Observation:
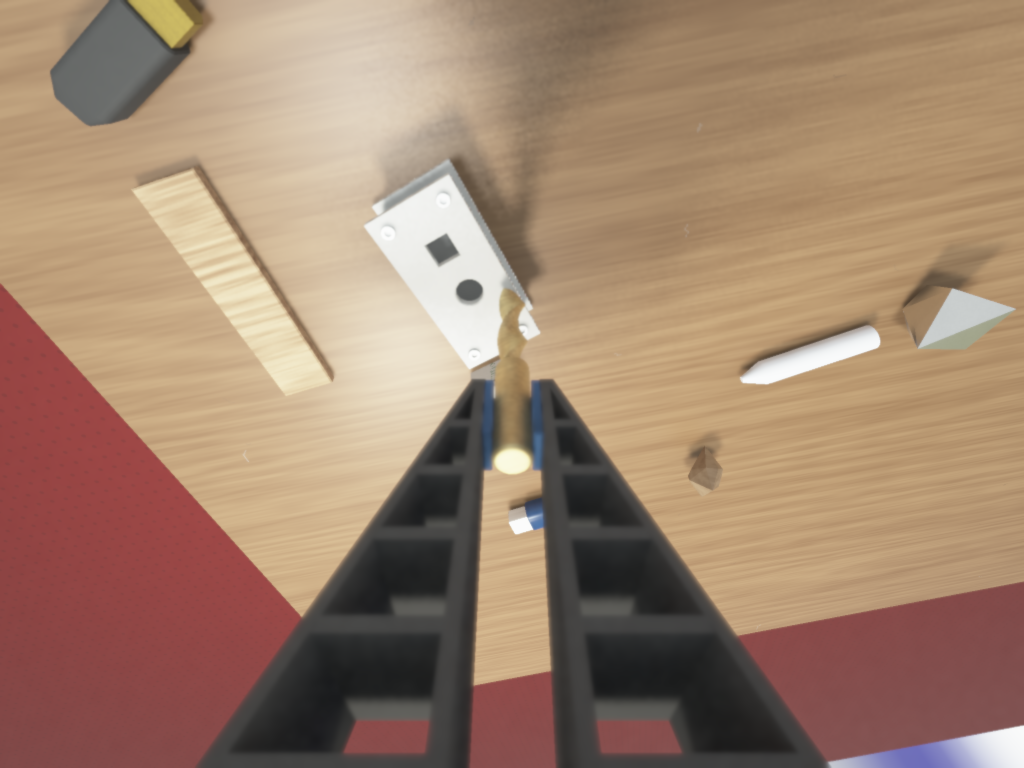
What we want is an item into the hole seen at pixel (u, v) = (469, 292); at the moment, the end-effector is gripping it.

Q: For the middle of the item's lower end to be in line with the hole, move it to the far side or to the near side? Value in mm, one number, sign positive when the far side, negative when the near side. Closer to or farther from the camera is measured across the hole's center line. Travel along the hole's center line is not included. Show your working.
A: Leading end at [512, 297], hole at [469, 292]
Gap along the axis ≈ 2.0 mm
Pushed straight in, it lands at [511, 294]
Its miss has a component of 8.9 px to the far side
Scale that way ≈ 2.49 px/mm
Offset = 8.9 / 2.49 = 3.6 mm
Final answer: -3.6
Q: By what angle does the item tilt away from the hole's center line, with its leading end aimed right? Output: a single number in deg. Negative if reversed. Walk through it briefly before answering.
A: Leading end at [512, 297]
50 mm back along its center line: [512, 378]
If it were straight, that would be at [531, 377]
The difference has a component of 18.9 px left
At about 3.54 px/mm, that's 18.9 / 3.54 = 5.3 mm
Its tail end leans asin(5.3 / 50) = 6° that way, so its leading end points right
Final answer: 6
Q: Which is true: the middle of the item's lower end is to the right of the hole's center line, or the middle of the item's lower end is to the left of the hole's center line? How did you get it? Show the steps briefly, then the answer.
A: Leading end at [512, 297], hole at [469, 292]
Gap along the axis ≈ 2.0 mm
Pushed straight in, it lands at [511, 294]
Its miss has a component of 41.0 px right
Scale that way ≈ 2.73 px/mm
Offset = 41.0 / 2.73 = 15.0 mm
Final answer: Right
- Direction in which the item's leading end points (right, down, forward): [0.00, -0.60, 0.80]
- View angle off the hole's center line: 26°
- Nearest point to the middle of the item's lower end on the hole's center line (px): [469, 295]
